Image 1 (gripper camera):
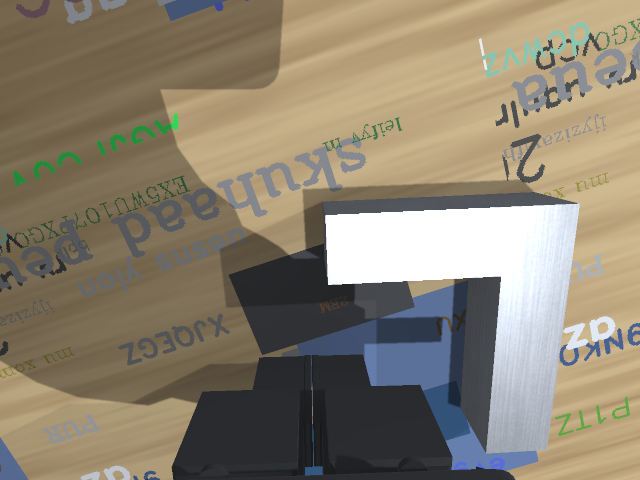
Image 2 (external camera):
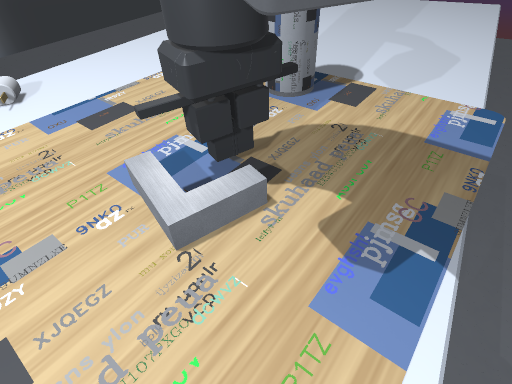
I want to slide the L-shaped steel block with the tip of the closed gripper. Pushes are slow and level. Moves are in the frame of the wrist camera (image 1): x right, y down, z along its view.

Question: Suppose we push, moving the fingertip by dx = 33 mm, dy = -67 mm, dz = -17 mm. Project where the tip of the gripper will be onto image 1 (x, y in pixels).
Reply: (435, 141)

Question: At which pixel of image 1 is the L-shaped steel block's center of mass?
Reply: (472, 291)

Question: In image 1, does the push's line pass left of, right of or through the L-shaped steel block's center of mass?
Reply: Left of it

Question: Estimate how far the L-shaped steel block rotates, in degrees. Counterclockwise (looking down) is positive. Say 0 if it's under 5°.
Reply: -48

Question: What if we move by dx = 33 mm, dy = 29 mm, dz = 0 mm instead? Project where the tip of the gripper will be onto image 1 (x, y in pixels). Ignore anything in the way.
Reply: (418, 469)

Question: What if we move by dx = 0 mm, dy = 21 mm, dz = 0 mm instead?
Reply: (311, 443)

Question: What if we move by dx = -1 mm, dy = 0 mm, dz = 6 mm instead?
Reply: (308, 367)
